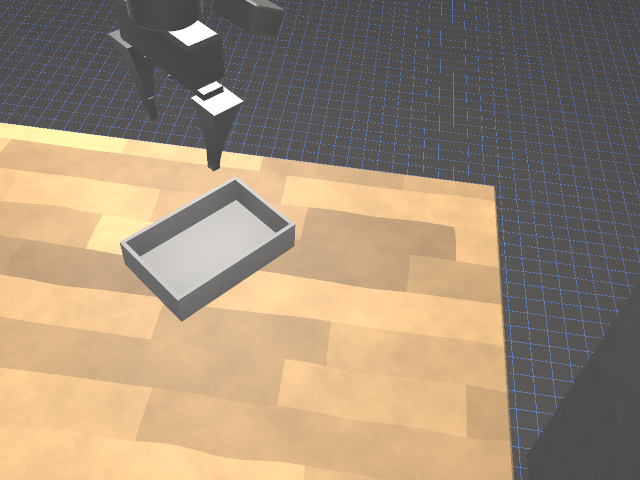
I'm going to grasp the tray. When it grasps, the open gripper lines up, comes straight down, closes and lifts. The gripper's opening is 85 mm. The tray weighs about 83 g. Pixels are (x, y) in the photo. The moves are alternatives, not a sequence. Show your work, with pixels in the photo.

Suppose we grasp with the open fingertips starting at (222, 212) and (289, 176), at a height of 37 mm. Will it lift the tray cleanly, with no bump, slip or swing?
Way in: clear.
Between the pads: nothing. They close 4 mm short of it.
Answer: No.

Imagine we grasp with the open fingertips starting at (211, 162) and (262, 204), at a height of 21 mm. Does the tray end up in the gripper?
Way in: a finger hits the tray at (261, 197).
Answer: No.

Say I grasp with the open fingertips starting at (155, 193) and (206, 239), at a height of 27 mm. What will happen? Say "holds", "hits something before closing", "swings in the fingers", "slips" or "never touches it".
Way in: clear.
The fingers overlap it by 6 mm from their tips.
Width at the pads: 3 mm
Once gripped, the pads press on it head-on.
Weight: about 83 g
Center of mass: (210, 247), 45 mm horizontally from the middle of where it's gripped
The pads can hold that.
Answer: holds
